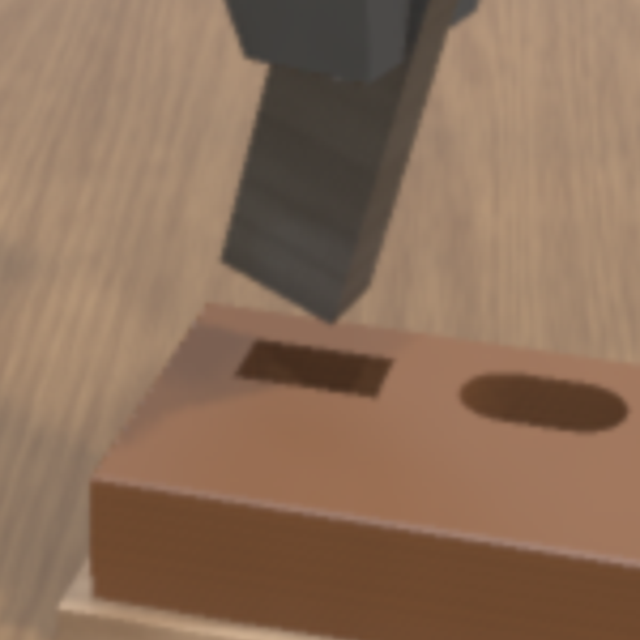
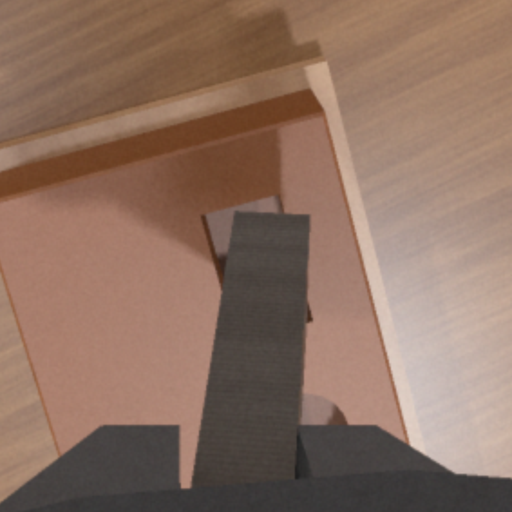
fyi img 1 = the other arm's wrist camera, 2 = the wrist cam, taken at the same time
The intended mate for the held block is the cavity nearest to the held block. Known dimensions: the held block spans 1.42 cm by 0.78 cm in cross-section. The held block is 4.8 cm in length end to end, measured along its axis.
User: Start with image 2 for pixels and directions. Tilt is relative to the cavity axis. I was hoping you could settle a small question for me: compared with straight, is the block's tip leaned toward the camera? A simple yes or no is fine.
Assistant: Yes
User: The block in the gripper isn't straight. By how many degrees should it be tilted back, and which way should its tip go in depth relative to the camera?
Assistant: 14°, tip away from the camera
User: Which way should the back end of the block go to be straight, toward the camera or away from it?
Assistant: Toward the camera, by 14°.
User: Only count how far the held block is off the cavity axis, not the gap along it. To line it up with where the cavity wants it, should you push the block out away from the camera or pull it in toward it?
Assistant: Push out
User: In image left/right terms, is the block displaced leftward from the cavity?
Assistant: No
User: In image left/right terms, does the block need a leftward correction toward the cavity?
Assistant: Yes
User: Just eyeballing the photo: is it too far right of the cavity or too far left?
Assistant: It's too far right.
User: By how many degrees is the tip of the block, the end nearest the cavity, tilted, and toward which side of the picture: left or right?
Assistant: 11° to the right
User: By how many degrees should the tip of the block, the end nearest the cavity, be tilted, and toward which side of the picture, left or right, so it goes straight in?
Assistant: 11° to the left
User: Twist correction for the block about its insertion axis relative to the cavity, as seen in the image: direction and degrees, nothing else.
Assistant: counterclockwise 15°
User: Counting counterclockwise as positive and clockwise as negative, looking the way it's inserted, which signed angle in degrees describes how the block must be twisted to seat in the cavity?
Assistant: 15°
